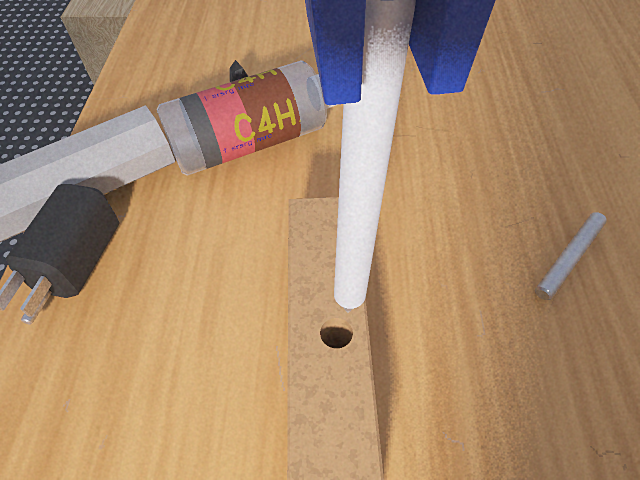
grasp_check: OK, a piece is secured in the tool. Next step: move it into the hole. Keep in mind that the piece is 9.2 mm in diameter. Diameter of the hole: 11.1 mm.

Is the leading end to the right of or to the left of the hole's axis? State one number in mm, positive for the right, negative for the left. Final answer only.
3
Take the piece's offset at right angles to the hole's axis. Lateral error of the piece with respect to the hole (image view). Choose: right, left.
Right
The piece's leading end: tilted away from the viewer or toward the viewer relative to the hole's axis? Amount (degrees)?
Away, 1°
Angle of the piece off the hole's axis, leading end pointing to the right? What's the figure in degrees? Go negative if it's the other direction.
-1
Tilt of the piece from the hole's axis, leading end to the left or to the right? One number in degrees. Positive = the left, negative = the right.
1
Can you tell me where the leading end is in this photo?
[347, 311]
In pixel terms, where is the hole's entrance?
[336, 332]
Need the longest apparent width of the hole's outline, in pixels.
33 px
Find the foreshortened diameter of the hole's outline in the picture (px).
30 px
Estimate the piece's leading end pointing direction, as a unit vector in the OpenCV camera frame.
[0.00, 0.56, 0.83]
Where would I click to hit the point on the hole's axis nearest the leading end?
[336, 310]
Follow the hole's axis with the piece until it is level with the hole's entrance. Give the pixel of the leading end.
[346, 334]
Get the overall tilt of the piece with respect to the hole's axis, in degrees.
2°
